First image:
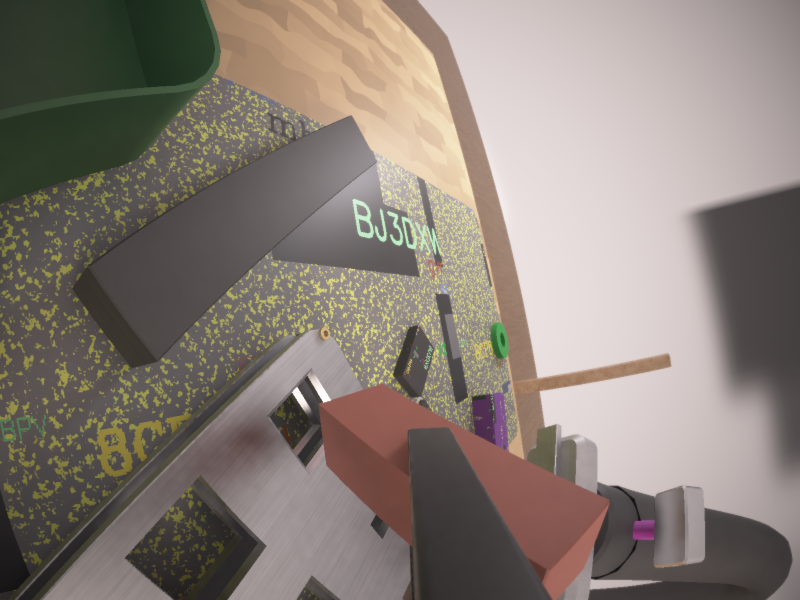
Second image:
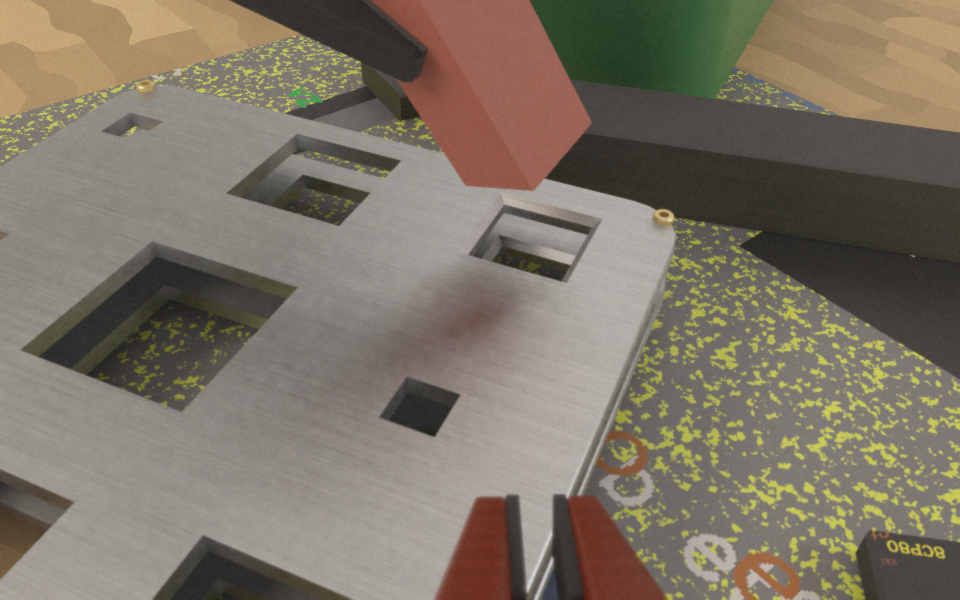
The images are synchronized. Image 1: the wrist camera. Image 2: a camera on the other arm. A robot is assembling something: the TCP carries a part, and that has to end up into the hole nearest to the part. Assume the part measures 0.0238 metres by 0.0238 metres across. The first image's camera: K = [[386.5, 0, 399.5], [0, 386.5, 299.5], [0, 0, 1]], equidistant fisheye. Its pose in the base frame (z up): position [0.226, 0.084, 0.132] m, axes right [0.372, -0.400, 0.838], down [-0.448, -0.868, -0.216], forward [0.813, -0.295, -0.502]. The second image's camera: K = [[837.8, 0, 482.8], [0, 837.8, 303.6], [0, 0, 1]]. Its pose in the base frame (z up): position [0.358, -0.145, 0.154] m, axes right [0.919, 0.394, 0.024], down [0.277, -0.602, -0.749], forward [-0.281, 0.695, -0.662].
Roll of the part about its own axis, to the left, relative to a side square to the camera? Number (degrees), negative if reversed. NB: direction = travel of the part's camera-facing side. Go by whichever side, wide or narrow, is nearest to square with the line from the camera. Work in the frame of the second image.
-35
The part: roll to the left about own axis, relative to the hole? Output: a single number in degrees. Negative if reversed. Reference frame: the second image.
19
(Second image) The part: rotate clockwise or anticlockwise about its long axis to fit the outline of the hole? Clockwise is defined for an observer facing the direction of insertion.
anticlockwise
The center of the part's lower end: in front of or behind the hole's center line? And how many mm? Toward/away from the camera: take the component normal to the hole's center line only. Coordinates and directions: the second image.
behind, 1 mm
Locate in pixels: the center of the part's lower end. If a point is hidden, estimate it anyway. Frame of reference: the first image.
(353, 424)
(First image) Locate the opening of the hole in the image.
(309, 421)
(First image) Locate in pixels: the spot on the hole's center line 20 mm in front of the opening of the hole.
(350, 419)
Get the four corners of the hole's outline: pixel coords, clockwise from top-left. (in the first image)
(311, 375), (341, 423), (309, 467), (273, 417)
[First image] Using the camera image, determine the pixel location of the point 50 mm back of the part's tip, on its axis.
(462, 504)
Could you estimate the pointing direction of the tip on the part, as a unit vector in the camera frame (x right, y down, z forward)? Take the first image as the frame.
[-0.61, -0.17, 0.77]
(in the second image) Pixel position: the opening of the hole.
(531, 234)
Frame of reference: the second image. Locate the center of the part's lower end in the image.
(528, 156)
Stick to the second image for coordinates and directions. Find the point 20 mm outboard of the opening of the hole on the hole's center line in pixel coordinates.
(536, 167)
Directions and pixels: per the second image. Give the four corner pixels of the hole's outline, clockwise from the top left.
(504, 198), (592, 221), (561, 276), (467, 249)
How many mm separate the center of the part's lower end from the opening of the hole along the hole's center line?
23 mm
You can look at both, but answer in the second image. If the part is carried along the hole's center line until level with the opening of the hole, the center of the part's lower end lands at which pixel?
(522, 232)
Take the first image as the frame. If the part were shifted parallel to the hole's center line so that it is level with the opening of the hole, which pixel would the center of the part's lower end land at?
(306, 425)
